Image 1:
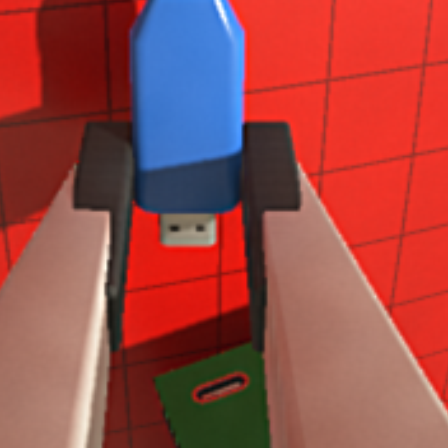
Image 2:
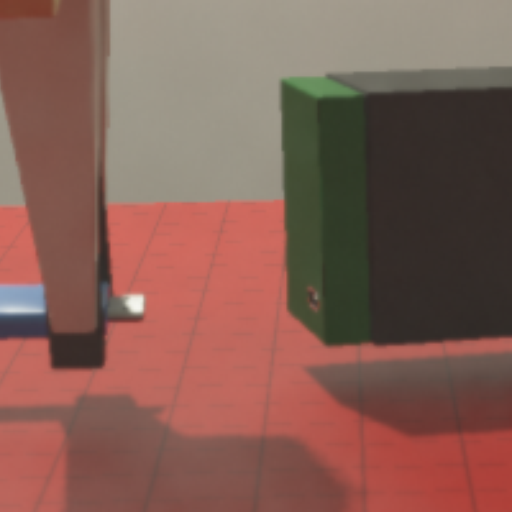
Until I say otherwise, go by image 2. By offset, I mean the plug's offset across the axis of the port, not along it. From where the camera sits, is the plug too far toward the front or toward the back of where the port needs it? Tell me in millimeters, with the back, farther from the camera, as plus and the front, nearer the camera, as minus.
+1.5 mm
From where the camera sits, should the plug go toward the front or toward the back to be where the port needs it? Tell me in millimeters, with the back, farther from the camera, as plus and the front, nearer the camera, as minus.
-1.5 mm
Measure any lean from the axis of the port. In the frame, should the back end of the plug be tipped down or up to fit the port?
down
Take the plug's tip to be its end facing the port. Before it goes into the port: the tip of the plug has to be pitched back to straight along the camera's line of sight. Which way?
Away from the lens
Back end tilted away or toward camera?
away
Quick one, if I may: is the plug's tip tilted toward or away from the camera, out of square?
Toward
